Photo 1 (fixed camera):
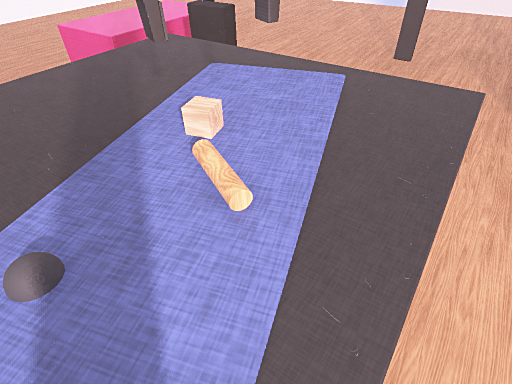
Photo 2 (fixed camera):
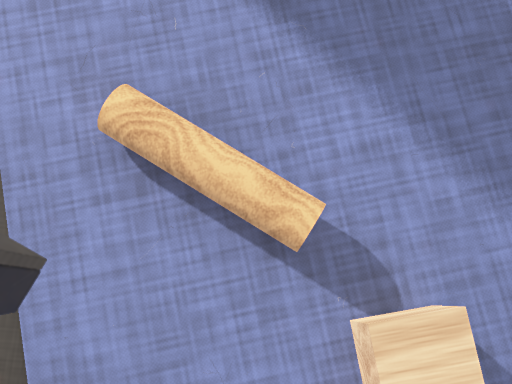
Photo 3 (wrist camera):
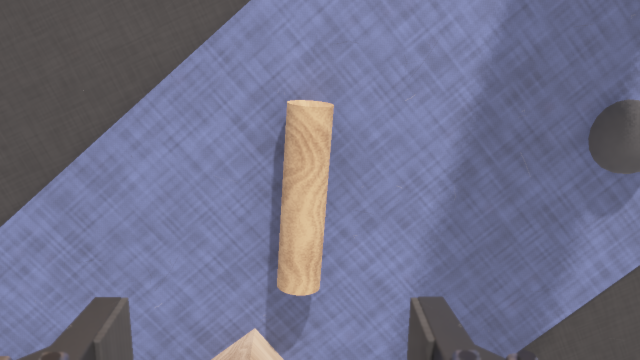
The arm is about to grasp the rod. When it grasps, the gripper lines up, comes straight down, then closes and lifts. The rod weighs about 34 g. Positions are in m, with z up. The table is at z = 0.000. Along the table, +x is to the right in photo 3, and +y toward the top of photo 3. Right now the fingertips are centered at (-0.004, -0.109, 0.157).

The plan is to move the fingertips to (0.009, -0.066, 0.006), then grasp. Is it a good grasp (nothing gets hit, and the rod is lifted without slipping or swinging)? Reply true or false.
true
